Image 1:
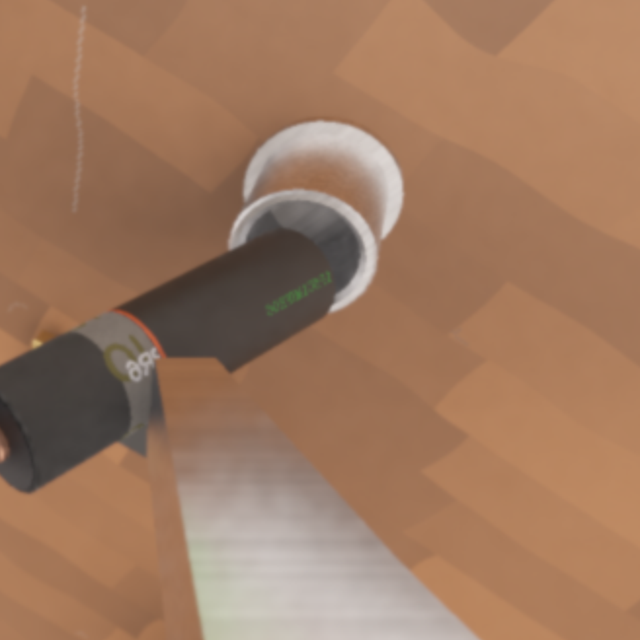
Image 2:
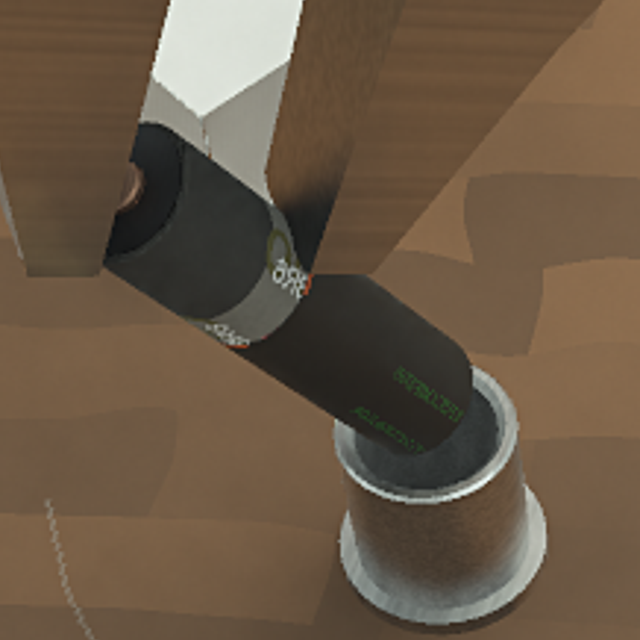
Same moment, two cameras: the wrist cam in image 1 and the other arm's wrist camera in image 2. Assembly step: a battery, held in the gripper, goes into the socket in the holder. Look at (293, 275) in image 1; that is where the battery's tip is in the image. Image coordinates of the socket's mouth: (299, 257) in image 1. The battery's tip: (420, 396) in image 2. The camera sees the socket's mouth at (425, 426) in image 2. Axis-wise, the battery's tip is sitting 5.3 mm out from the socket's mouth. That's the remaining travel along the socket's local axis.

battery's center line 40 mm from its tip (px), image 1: (69, 398)
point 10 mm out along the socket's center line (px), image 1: (288, 292)
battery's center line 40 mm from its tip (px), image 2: (192, 237)
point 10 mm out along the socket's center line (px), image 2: (415, 368)
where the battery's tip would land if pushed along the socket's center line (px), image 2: (425, 426)
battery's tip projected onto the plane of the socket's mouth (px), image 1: (299, 257)
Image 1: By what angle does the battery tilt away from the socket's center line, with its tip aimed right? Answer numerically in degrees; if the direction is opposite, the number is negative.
+29
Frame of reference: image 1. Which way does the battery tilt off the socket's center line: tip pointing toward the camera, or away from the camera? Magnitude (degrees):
toward, 6°
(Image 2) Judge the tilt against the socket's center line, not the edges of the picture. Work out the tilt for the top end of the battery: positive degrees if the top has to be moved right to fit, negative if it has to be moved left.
+29°
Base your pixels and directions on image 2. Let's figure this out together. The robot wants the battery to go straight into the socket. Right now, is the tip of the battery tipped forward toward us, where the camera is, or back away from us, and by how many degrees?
Back away from us, 9 degrees.
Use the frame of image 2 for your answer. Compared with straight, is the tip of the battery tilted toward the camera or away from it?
The tip is tilted 9° away from the camera.
